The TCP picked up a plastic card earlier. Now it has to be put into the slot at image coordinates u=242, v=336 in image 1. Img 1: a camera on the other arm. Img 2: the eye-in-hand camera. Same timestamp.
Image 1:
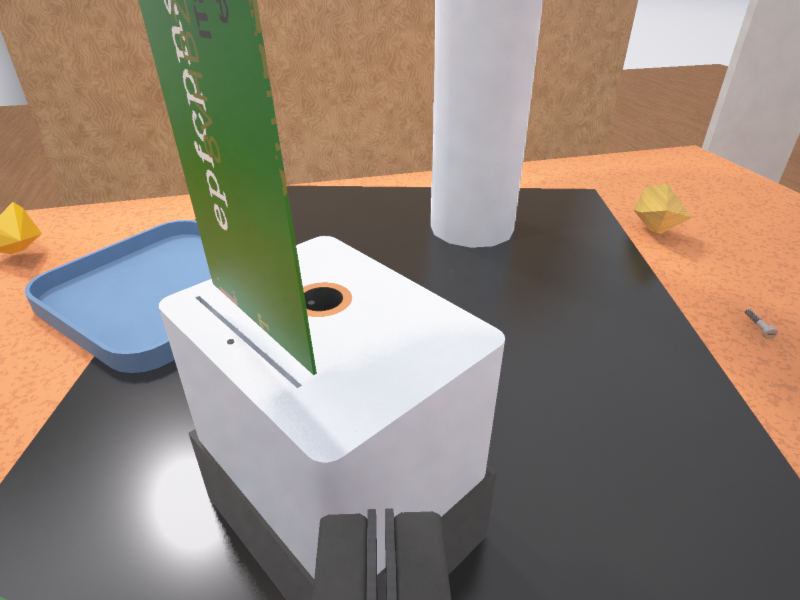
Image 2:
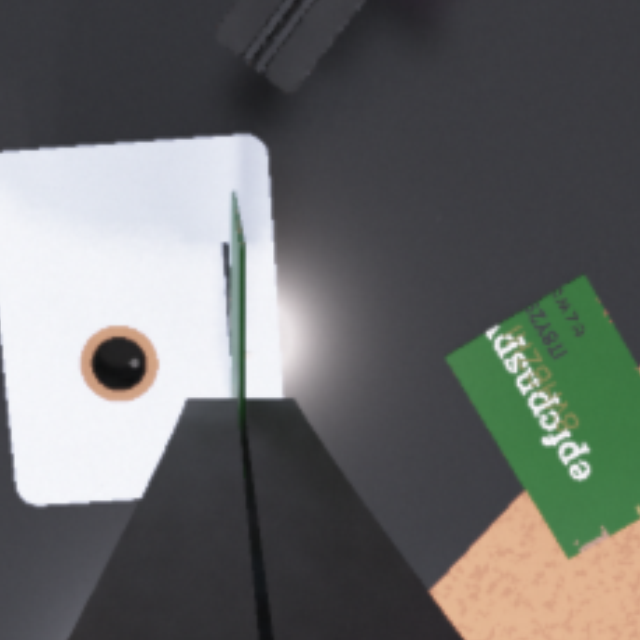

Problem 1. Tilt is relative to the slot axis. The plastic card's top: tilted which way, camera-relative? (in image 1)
Away from the camera.
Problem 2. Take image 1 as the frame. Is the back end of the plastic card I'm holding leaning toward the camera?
No.
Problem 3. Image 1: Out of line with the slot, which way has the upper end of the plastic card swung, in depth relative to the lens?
Away from the lens
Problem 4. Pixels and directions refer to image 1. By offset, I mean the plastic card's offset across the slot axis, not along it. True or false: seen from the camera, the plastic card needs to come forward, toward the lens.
False
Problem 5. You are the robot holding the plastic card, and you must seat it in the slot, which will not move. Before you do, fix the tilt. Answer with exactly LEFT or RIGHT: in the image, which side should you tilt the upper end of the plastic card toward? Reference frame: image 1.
RIGHT
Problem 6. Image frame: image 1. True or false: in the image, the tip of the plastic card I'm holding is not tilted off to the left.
True
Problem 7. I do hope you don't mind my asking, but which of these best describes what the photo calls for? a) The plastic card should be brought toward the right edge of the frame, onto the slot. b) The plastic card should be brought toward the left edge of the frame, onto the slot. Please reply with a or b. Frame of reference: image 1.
b
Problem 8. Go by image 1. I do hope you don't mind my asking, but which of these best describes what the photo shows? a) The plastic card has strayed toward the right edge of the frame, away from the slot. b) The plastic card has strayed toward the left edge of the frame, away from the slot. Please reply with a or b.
a
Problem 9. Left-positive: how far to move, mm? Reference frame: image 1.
4.4 mm
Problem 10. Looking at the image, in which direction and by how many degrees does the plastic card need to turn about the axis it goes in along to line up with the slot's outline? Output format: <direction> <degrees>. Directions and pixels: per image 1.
counterclockwise 4
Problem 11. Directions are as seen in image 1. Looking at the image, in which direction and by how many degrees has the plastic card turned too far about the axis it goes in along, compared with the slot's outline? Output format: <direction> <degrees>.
clockwise 4
